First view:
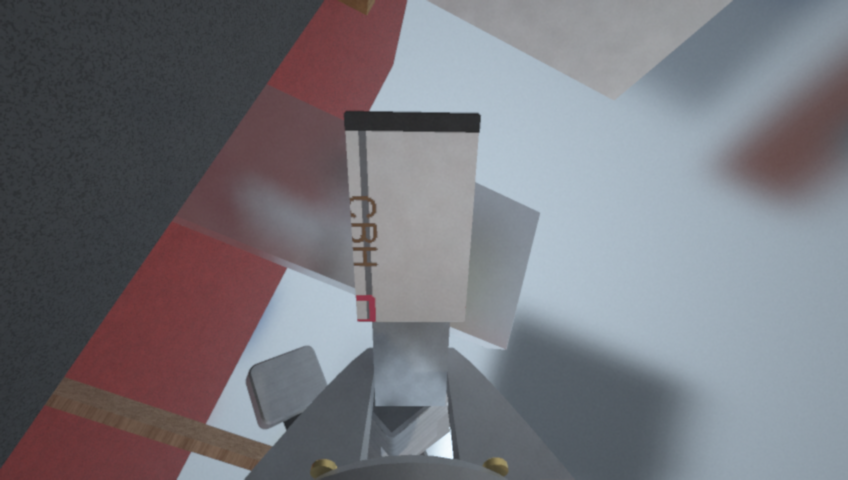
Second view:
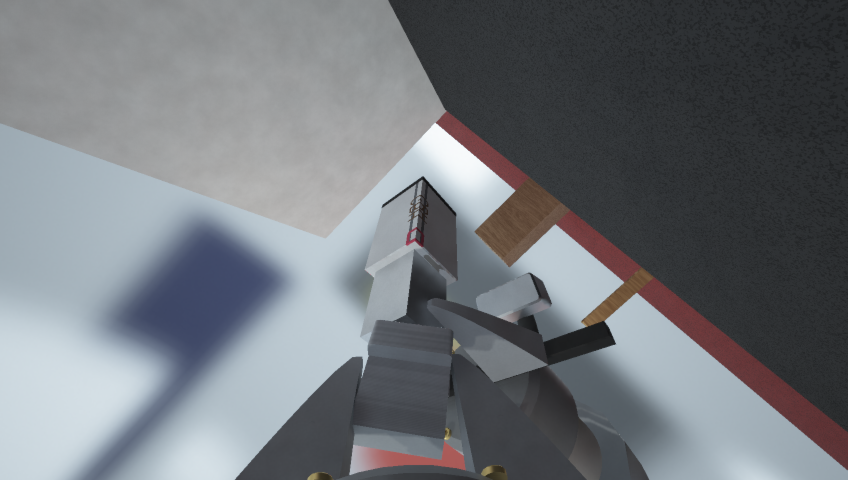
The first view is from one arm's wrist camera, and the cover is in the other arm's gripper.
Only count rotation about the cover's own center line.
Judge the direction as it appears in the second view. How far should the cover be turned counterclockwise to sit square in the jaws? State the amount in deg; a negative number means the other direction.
0

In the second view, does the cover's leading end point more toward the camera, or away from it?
Away
